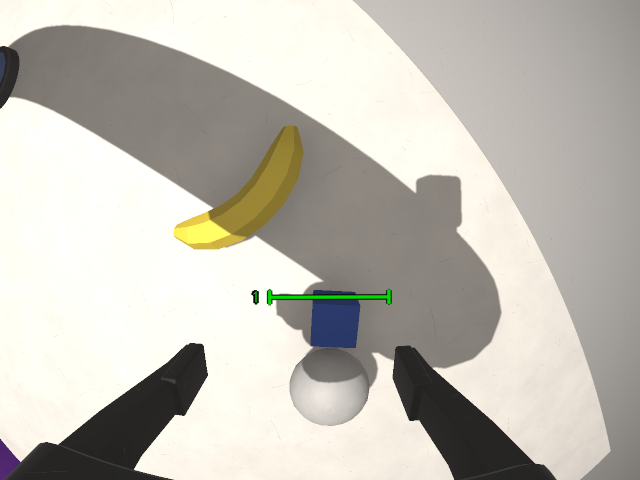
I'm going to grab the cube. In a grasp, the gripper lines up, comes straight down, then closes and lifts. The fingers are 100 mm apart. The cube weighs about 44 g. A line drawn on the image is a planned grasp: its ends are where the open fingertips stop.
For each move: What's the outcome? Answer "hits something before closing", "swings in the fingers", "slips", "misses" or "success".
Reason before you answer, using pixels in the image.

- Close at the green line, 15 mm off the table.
Open fingertips: [269, 297] and [388, 296]
Way in: clear.
The fingers overlap it by 22 mm from their tips.
Width at the pads: 36 mm
Once gripped, the pads press on it head-on.
Weight: about 44 g
Center of mass: [333, 318], 16 mm horizontally from the middle of where it's gripped
The pads can hold that.
Answer: success
